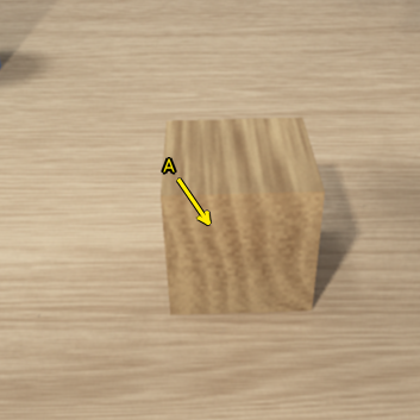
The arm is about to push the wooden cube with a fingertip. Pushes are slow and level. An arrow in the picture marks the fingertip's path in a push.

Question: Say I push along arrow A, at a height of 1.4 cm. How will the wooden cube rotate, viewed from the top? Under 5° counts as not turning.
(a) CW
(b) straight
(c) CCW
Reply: c
